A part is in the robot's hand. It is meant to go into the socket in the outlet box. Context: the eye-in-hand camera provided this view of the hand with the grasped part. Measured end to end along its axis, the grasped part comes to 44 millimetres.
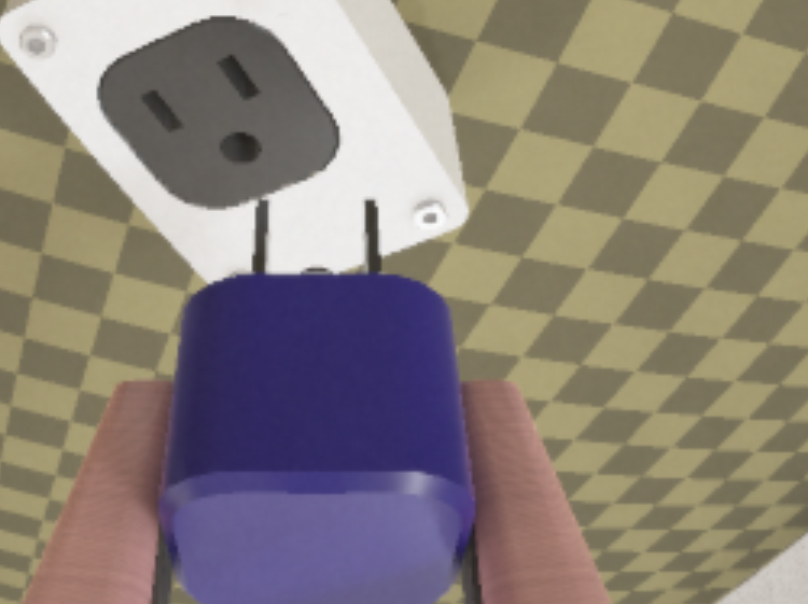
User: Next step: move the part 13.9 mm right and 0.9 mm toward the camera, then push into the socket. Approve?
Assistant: Not yet. That move goes the wrong way. Turn the part 29° counterclockwise, as seen from its tail end. Move the part 13.9 mm left and 0.9 mm toward the camera. Then guide it straight in.
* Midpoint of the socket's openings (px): (219, 120)
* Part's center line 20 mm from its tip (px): (316, 373)
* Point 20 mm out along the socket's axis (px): (206, 219)
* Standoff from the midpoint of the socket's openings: 22.2 mm
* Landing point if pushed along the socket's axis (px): (316, 132)
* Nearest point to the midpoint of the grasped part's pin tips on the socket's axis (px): (204, 232)
